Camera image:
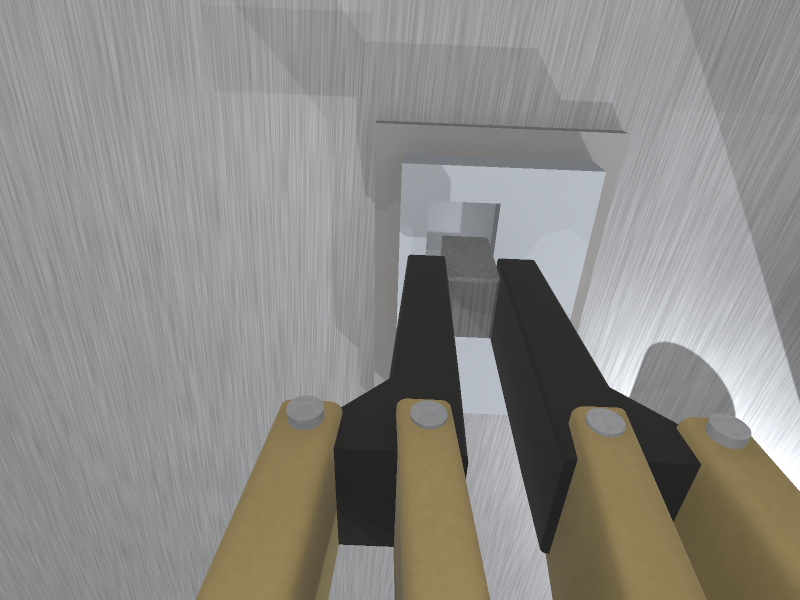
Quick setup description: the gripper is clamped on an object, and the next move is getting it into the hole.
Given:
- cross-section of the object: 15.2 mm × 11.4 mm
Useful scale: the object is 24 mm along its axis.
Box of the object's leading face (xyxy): [440, 237, 484, 286]
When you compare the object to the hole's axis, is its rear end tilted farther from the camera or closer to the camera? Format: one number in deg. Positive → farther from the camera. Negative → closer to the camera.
0
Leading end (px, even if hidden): x=461, y=262
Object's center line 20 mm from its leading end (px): x=468, y=300
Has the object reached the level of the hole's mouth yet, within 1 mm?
No
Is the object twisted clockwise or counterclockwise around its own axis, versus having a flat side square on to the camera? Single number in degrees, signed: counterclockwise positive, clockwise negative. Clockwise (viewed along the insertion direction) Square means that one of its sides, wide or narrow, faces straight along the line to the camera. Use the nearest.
-14
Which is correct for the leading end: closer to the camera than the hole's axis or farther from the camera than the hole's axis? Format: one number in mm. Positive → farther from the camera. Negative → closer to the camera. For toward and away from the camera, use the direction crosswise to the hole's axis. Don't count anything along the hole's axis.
3
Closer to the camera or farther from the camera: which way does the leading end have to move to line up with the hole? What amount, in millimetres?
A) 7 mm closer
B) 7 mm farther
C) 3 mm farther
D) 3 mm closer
D
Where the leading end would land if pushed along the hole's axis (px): x=459, y=252
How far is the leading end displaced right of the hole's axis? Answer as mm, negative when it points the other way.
-1
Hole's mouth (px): x=460, y=242
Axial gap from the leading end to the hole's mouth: 6 mm
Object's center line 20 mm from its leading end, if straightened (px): x=468, y=300
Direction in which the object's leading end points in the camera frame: [0.03, -0.50, 0.86]
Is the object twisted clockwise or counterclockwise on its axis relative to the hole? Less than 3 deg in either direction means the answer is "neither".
neither
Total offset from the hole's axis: 3 mm
